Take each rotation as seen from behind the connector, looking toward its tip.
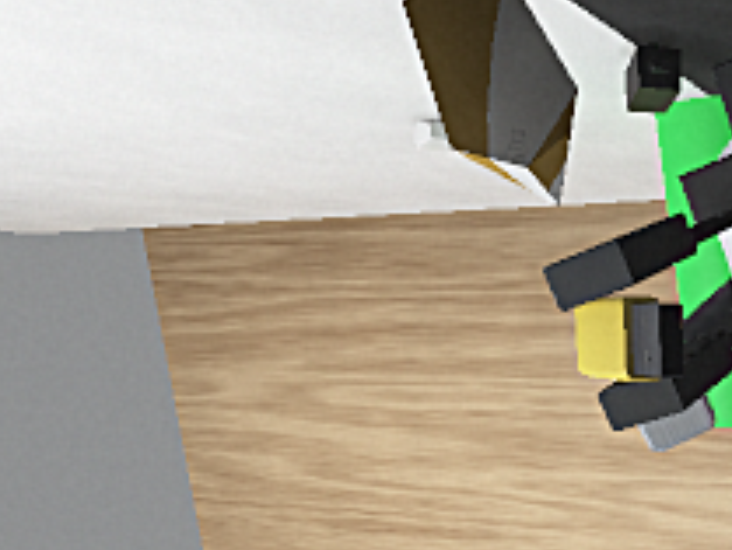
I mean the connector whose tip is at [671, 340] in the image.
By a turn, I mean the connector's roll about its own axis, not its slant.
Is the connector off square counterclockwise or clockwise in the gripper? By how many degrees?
22° counterclockwise
